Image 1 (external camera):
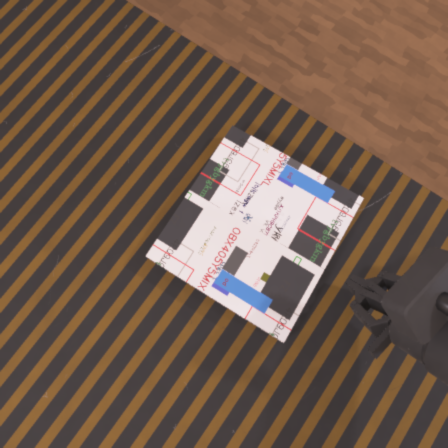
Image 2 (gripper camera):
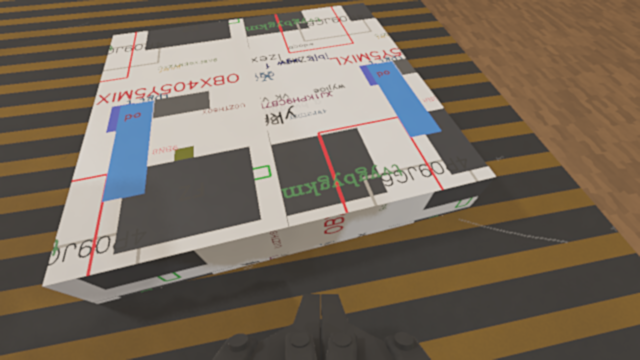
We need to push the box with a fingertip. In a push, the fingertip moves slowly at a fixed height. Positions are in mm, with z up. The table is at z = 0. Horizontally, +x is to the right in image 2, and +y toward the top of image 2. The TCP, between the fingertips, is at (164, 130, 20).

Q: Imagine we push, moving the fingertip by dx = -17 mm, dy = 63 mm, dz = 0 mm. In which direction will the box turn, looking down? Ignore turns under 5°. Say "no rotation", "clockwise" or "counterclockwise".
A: no rotation
